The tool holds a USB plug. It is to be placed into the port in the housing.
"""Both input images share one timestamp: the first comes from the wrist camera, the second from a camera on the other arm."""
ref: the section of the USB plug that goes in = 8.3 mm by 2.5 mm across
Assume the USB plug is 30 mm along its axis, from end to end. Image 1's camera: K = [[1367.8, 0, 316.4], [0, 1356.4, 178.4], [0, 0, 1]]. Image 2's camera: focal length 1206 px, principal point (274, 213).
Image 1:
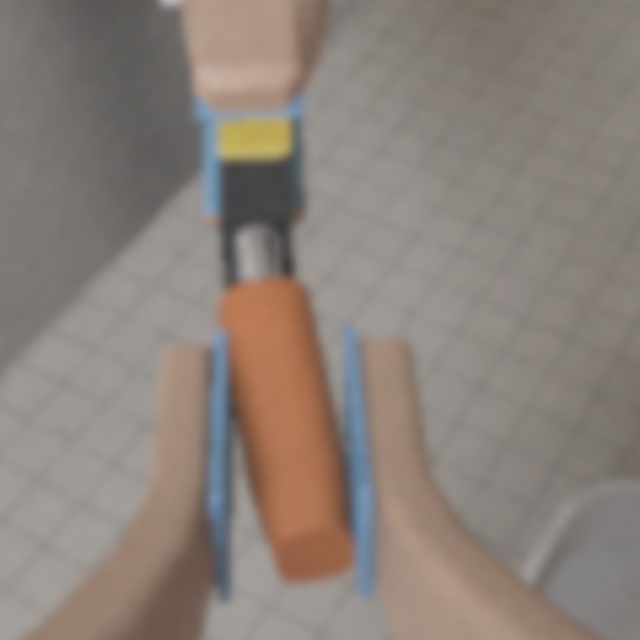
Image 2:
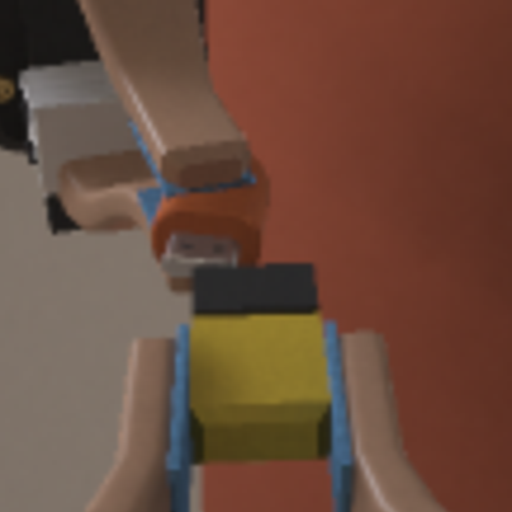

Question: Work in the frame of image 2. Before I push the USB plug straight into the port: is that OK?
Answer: Not yet. Swing the USB plug's rear end 6.2° left and 8.1° closer to the camera, pivoting on its tip. Turn it 6.0° clockwise, as seen from its rear end. Move the USB plug 6.0 mm right. Then push it straight in.
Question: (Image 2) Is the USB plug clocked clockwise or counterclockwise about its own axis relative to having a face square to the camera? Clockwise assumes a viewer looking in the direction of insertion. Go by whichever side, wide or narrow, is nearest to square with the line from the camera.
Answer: clockwise
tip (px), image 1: (254, 253)
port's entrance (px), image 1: (258, 260)
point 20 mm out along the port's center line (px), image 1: (261, 432)
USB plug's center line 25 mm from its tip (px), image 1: (303, 499)
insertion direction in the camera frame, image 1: [-0.04, -0.71, 0.70]
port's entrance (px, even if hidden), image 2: (253, 291)
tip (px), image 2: (198, 270)
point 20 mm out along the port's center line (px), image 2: (248, 198)
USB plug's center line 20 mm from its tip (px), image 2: (217, 201)
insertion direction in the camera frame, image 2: [0.04, 0.52, -0.85]
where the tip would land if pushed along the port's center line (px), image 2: (197, 292)
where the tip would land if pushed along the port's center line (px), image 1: (253, 219)
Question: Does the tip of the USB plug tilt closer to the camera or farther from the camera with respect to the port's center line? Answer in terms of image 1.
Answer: closer
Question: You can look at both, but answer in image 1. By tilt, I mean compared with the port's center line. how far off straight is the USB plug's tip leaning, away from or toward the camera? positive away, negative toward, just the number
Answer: -5.9°
